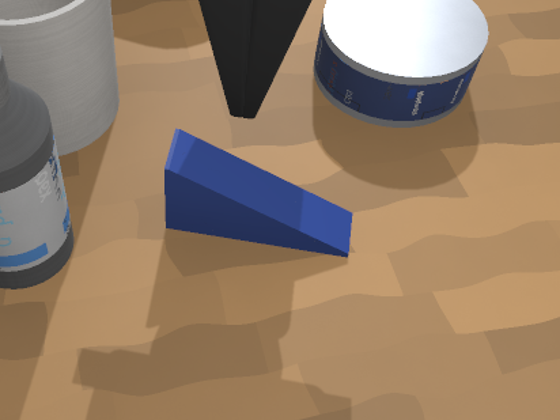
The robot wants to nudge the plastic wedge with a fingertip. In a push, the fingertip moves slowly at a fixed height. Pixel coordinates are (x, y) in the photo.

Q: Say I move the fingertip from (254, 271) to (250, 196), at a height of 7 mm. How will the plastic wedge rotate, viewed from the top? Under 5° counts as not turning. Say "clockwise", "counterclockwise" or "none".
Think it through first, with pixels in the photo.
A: In the photo, it goes mostly up.
The center of mass is at (234, 199). Projected to the push's height, it's at (233, 209).
The push's line passes right of the center of mass.
Pushing up, right of the center of mass, turns it counterclockwise.
Answer: counterclockwise
